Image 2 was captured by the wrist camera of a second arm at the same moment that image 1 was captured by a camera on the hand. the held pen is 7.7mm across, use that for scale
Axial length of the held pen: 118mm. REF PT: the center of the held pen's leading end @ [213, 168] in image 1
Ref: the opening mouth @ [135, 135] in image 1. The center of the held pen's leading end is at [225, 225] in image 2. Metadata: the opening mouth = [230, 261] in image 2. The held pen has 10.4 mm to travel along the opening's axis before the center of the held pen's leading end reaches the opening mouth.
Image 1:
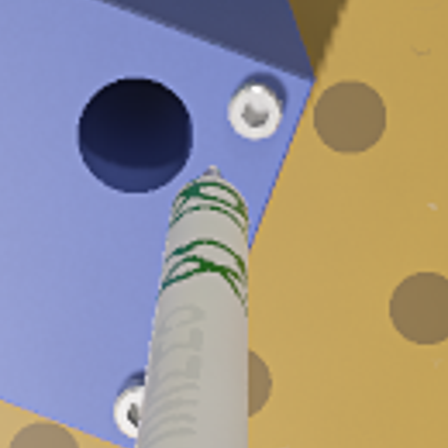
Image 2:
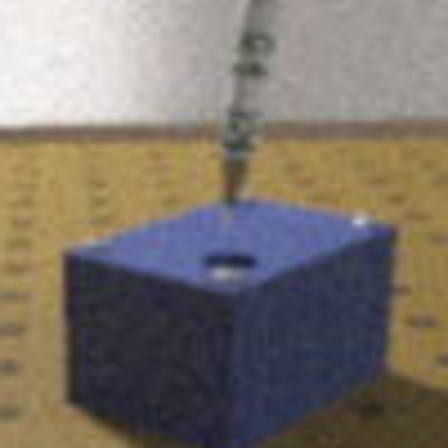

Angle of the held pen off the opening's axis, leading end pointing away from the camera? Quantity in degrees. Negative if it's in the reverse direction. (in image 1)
7
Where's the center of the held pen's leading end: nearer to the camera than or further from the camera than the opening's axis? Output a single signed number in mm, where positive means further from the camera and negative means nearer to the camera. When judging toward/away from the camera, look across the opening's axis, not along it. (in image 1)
0.0
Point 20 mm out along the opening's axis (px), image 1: [137, 216]
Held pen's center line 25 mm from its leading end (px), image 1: [206, 255]
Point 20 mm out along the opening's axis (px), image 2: [233, 171]
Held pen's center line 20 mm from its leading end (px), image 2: [240, 130]
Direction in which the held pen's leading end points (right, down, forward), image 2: [-0.13, 0.95, 0.30]
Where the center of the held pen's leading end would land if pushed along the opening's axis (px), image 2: [223, 272]
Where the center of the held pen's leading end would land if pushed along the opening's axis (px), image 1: [207, 129]
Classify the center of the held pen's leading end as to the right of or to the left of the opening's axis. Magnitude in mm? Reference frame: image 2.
Left, 1.3 mm
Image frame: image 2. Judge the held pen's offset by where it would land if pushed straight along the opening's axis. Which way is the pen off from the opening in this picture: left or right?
left
